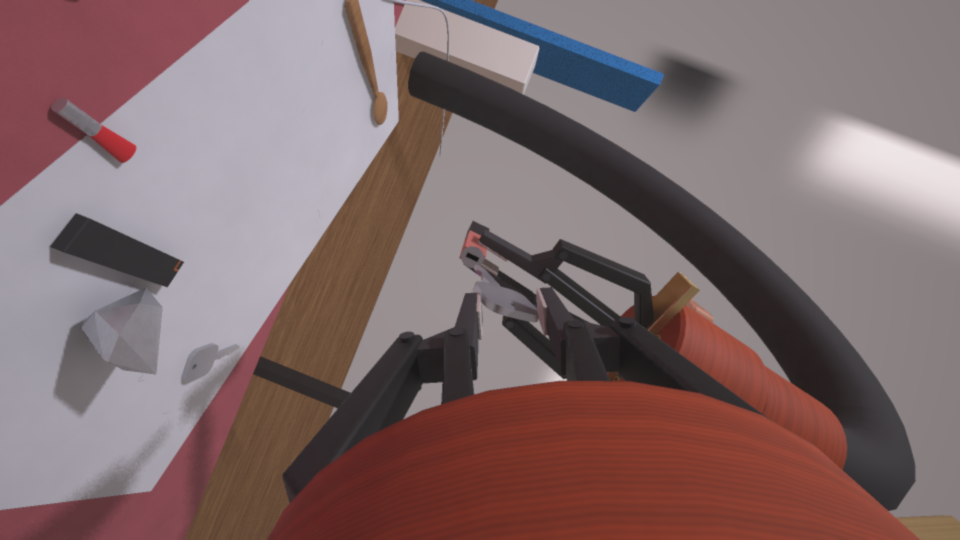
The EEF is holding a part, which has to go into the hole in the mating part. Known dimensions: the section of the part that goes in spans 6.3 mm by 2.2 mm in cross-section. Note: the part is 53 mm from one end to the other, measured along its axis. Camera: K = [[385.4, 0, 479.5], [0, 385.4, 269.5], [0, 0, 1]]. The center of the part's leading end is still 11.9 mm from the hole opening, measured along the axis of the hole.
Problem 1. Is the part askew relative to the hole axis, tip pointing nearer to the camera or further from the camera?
Further
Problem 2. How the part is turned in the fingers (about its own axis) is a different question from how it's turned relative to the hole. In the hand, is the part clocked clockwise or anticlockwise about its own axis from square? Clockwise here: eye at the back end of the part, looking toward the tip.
Clockwise
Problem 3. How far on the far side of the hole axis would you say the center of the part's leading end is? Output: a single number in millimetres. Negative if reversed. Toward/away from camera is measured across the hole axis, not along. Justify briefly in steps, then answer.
Tip at (476, 266), hole at (472, 257)
Gap along the axis ≈ 11.9 mm
Pushed straight in, it lands at (477, 258)
Its miss has a component of 0.3 px further from the camera
Scale that way ≈ 1.75 px/mm
Offset = 0.3 / 1.75 = 0.2 mm
Final answer: +0.2
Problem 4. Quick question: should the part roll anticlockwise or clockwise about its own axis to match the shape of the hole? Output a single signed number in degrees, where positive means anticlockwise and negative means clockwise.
-3
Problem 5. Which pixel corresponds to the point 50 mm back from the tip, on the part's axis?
(515, 311)
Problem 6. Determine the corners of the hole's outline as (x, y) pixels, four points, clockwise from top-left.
(467, 252), (479, 257), (477, 262), (465, 256)
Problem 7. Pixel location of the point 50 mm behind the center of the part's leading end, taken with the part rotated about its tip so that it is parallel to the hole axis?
(467, 315)
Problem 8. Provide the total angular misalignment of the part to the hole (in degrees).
22°
